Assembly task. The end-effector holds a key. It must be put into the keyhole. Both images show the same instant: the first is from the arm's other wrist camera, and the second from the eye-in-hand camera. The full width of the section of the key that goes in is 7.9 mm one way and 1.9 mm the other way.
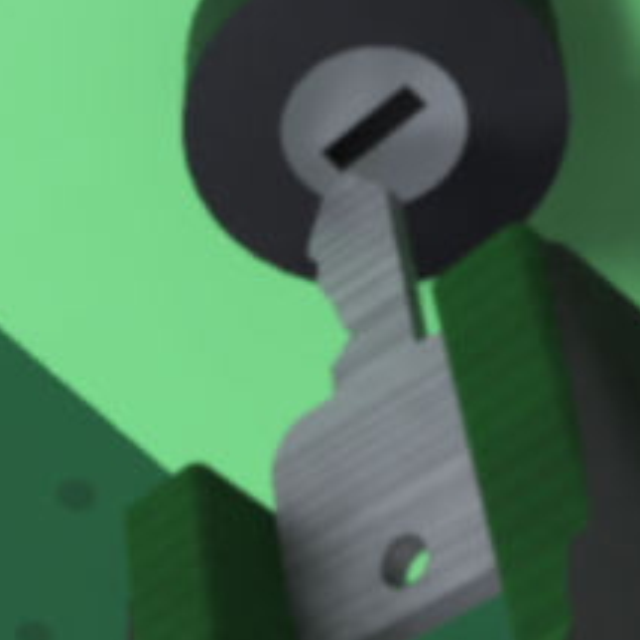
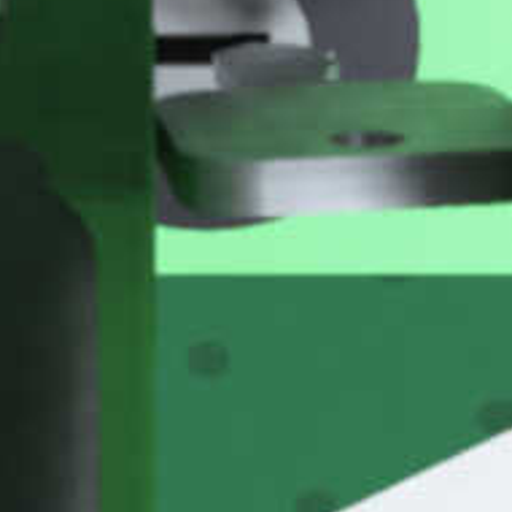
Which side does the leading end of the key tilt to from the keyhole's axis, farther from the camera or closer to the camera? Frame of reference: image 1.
Closer
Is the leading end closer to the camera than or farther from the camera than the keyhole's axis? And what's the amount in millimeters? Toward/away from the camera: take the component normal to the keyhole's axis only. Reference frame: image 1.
3 mm farther
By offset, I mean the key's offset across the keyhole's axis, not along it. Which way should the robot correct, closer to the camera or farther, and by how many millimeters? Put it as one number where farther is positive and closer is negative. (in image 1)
-3 mm
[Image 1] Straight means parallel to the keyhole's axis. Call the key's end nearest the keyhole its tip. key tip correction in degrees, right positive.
6
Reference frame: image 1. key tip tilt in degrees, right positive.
-6
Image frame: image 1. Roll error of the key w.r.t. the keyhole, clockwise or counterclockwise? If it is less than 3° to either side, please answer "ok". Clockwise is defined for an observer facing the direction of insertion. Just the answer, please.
ok
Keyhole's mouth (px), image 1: (373, 128)
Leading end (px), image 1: (345, 188)
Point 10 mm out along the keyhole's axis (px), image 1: (377, 197)
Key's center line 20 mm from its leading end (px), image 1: (385, 399)
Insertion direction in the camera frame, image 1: [0.12, -0.61, 0.78]
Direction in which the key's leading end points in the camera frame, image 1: [-0.04, -0.82, 0.58]
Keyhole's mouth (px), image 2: (208, 49)
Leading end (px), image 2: (266, 57)
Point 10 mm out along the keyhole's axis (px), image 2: (211, 121)
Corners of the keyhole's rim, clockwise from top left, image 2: (145, 33), (271, 32), (270, 65), (145, 66)
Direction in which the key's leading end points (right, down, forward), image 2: [-0.11, -0.16, 0.98]
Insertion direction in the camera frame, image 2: [0.00, -0.46, 0.89]
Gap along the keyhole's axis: 3 mm
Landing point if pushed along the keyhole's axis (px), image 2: (264, 35)
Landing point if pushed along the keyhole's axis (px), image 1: (344, 167)
